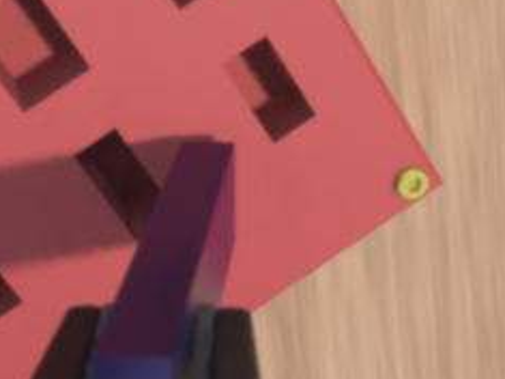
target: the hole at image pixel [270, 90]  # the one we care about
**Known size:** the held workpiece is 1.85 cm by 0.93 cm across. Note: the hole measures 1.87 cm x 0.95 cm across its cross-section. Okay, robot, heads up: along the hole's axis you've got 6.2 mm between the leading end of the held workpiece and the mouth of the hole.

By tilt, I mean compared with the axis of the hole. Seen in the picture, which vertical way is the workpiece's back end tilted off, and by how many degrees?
Up, 4°
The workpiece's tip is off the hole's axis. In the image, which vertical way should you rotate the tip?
Up
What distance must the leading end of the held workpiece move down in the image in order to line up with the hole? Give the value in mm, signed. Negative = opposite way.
-15
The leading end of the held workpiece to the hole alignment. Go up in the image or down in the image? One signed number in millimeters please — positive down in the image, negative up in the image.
-15
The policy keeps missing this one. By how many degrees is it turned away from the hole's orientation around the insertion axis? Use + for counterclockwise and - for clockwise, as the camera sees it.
-31°
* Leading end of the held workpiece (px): [208, 191]
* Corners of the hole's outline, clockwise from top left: [221, 64], [266, 34], [316, 115], [273, 144]
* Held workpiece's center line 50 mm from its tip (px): [167, 321]
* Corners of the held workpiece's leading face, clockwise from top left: [181, 140], [234, 141], [235, 241], [183, 239]
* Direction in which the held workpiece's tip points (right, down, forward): [0.06, -0.24, 0.97]
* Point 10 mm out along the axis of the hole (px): [284, 109]
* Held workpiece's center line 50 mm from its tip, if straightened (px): [284, 339]
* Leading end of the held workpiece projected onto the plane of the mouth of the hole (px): [201, 177]
